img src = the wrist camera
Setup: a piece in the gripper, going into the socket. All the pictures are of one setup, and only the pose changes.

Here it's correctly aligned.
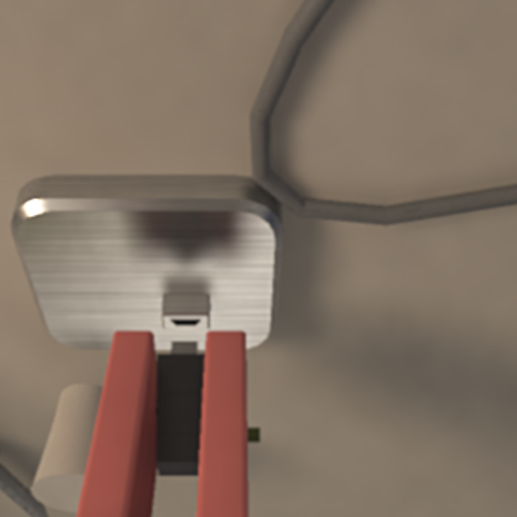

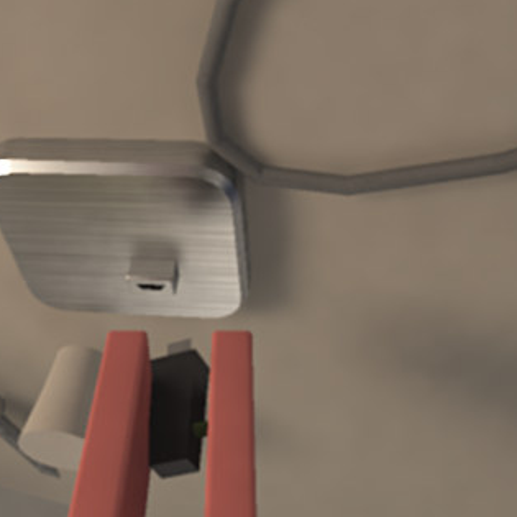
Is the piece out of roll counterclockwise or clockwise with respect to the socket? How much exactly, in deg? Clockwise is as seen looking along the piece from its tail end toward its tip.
18° counterclockwise

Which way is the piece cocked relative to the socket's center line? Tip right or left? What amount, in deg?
6° left

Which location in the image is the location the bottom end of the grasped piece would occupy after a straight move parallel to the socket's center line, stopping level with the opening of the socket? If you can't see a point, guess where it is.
(189, 295)

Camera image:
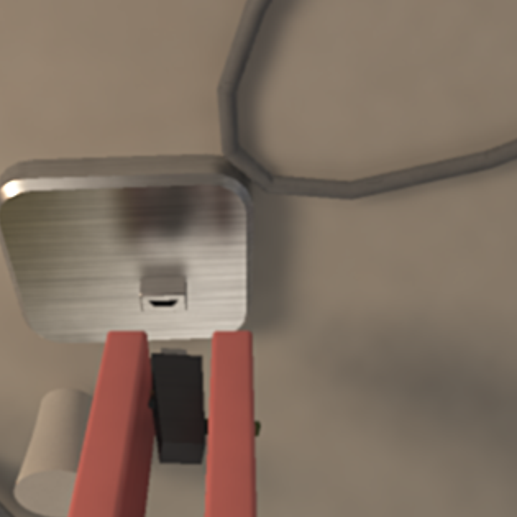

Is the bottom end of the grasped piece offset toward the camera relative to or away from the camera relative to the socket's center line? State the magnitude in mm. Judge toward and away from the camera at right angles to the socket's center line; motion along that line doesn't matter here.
2 mm away

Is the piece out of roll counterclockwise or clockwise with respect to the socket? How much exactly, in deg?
11° clockwise

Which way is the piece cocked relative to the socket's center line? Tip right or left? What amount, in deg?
3° left

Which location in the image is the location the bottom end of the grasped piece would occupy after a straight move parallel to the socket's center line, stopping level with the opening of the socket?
(173, 310)

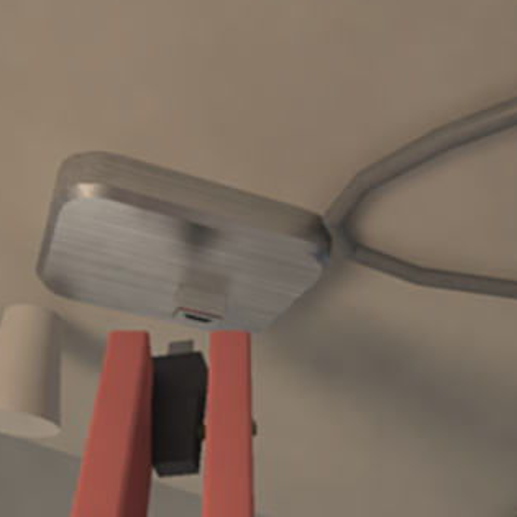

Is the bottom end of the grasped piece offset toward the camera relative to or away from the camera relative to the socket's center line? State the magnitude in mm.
2 mm away

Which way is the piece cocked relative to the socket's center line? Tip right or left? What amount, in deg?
3° left

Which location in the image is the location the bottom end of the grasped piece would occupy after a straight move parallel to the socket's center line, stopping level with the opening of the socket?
(184, 321)
